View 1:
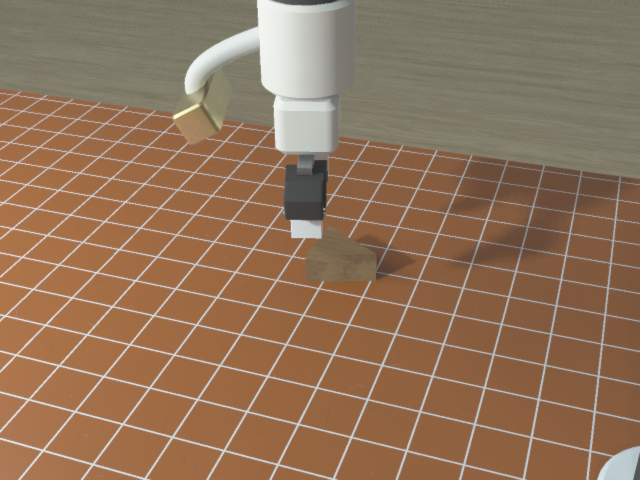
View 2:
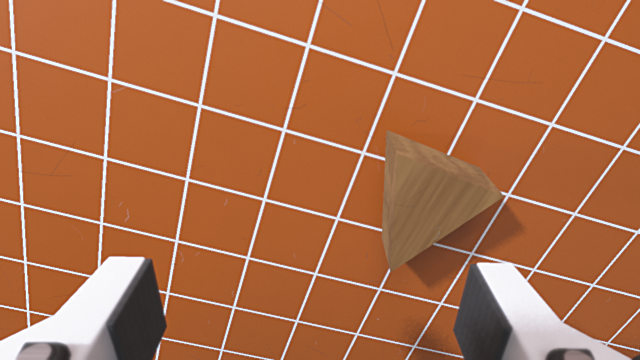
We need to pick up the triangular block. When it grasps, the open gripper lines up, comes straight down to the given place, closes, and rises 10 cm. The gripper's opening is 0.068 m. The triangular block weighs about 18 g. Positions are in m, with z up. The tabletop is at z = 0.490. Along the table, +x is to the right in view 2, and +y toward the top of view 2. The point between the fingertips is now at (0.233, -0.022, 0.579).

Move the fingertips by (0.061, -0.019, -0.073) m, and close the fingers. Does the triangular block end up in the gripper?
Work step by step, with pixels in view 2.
Open fingertips: (379, 200) and (540, 203)
Their height above the table: 0.017 m
Way in: clear.
The fingers overlap it by 0.009 m from their tips.
Width at the pads: 0.042 m
Once gripped, the pads press on it head-on.
Weight: about 18 g
Center of mass: (422, 194), 0.005 m horizontally from the middle of where it's gripped
The pads can hold that.
Answer: Yes.
